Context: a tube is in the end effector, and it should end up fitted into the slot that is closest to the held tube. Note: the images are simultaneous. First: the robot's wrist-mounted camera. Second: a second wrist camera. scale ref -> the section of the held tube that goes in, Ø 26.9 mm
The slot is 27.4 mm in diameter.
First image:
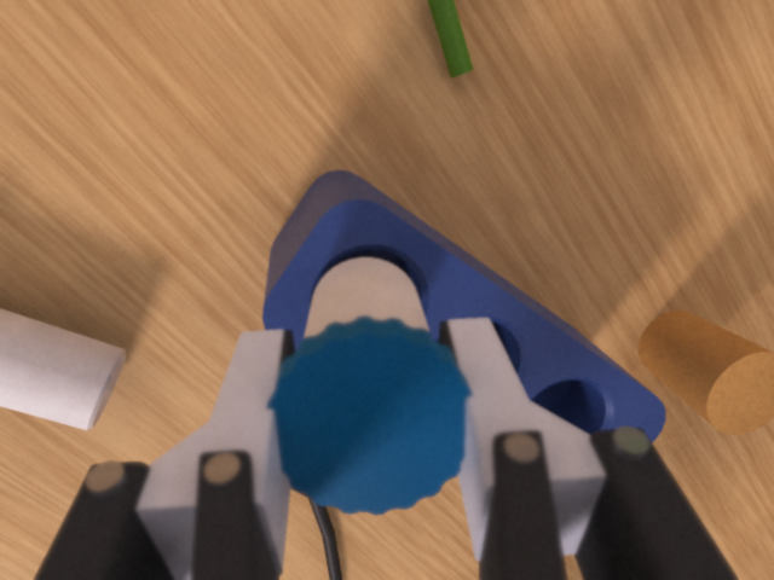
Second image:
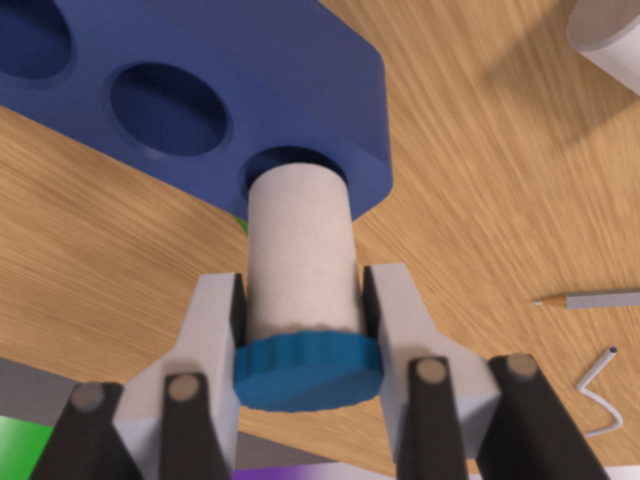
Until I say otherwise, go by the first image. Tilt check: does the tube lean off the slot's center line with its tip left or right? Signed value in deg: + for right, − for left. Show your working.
Tip at x=365, y=307
50 mm back along its center line: x=371, y=418
If it were straight, that would be at x=405, y=420
The difference has a component of 31.0 px left
At about 6.11 px/mm, that's 31.0 / 6.11 = 5.1 mm
Its back end leans asin(5.1 / 50) = 6° that way, so its tip points right
Answer: 6
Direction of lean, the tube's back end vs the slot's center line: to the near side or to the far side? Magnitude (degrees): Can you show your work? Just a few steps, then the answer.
Tip at x=365, y=307
50 mm back along its center line: x=371, y=418
If it were straight, that would be at x=405, y=420
The difference has a component of 12.7 px to the near side
At about 5.11 px/mm, that's 12.7 / 5.11 = 2.5 mm
Its back end leans asin(2.5 / 50) = 3° that way, so its tip points to the far side
Answer: 3° to the near side
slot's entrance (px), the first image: x=370, y=302
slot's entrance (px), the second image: x=293, y=187
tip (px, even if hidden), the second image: x=298, y=195
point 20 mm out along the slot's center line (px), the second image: x=287, y=246
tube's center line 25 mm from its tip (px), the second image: x=303, y=274
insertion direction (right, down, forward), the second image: [0.04, -0.81, 0.58]
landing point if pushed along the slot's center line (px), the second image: x=299, y=187
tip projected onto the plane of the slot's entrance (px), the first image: x=364, y=303
